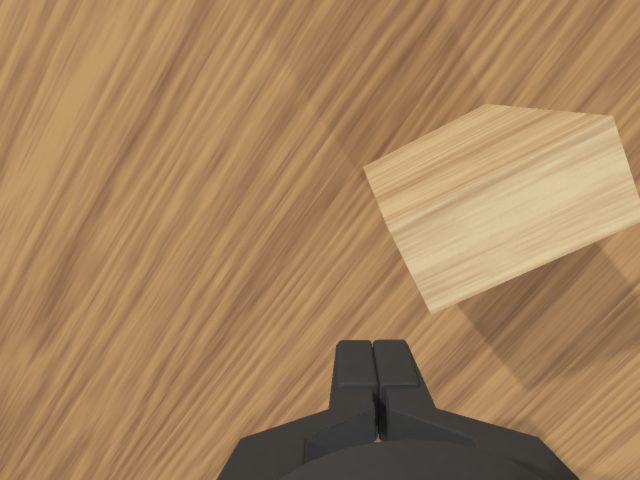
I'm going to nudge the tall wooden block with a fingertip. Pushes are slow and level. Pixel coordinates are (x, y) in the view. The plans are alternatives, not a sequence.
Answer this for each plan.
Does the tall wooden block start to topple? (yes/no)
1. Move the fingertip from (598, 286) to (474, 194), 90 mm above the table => yes
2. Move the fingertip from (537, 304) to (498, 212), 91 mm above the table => yes
